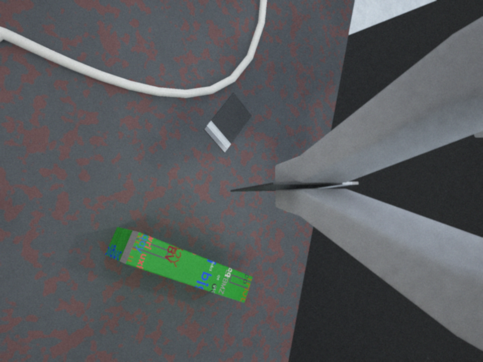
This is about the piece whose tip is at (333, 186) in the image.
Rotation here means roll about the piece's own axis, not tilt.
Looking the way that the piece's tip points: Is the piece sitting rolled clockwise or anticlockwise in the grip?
Anticlockwise
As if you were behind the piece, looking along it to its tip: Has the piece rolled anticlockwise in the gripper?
Yes
